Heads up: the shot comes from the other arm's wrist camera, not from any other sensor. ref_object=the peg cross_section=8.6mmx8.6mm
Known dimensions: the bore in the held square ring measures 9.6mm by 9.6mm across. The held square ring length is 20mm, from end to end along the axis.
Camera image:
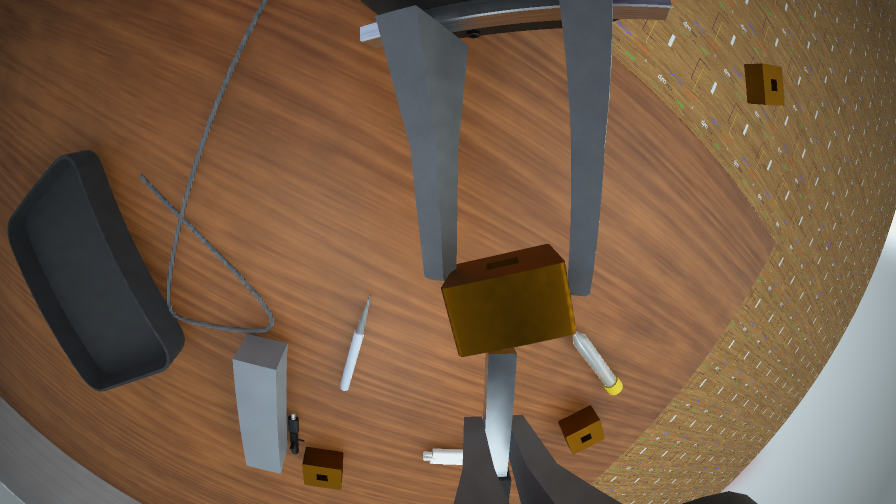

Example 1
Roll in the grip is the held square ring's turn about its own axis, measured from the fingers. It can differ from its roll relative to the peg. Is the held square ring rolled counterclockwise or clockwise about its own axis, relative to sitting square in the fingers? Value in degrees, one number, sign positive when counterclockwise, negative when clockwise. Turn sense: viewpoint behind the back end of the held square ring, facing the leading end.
17
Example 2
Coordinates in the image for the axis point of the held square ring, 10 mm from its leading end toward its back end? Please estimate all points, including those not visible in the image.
[509, 294]
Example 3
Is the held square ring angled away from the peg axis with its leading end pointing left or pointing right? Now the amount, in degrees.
right, 14 deg
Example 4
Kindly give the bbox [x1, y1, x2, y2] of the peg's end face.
[485, 343, 517, 354]
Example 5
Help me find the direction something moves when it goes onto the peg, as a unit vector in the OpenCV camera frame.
[0.00, 0.99, 0.11]
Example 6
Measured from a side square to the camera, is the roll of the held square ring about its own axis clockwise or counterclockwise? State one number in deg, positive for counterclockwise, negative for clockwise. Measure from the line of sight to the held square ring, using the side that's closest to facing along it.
-2
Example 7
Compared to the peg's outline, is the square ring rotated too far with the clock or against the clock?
with
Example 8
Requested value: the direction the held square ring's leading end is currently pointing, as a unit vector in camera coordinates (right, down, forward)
[0.24, 0.96, 0.13]
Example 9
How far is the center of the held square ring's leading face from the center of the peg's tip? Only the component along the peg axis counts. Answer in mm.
7.5 mm
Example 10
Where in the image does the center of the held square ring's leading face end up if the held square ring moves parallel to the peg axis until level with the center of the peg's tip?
[514, 348]
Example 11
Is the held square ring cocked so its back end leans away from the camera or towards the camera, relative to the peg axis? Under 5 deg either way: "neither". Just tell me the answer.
neither
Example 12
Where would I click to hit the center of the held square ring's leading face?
[515, 325]
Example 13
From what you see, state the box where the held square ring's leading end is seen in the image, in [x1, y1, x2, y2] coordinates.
[458, 298, 577, 358]
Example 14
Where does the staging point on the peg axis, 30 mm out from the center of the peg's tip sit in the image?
[503, 252]
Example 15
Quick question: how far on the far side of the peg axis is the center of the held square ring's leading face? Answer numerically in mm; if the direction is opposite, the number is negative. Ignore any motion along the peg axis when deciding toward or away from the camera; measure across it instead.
1.0
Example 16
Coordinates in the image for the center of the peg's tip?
[500, 348]
